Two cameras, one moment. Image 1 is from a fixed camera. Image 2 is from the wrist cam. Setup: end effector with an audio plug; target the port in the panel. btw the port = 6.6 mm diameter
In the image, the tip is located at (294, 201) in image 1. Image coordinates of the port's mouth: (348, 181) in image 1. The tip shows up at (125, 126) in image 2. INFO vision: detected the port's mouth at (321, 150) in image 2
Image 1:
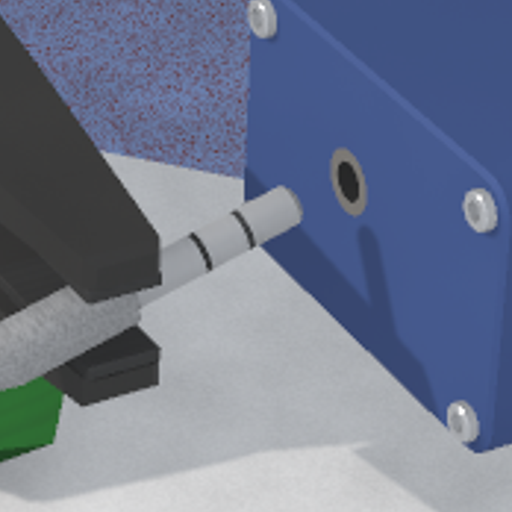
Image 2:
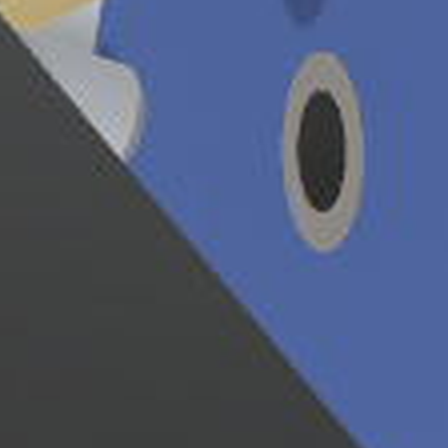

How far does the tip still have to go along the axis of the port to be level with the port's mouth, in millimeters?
10.3 mm
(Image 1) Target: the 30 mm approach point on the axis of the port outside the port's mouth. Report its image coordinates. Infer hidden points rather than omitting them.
(175, 228)
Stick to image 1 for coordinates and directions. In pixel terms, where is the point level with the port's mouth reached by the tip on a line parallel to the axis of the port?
(353, 186)
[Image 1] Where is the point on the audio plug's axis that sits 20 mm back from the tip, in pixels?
(181, 262)
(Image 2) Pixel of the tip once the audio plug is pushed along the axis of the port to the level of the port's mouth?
(313, 138)
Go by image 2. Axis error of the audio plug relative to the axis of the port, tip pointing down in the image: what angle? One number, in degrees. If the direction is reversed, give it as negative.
14
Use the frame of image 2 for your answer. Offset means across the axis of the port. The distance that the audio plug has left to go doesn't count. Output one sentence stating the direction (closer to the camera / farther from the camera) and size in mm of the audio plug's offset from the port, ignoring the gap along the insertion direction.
The audio plug is 1.1 mm farther from the camera.
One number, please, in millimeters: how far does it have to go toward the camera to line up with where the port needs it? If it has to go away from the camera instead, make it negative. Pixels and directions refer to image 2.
+1.1 mm
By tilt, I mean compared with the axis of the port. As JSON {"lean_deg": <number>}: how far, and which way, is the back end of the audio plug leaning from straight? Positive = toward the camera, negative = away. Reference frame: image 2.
{"lean_deg": 8}
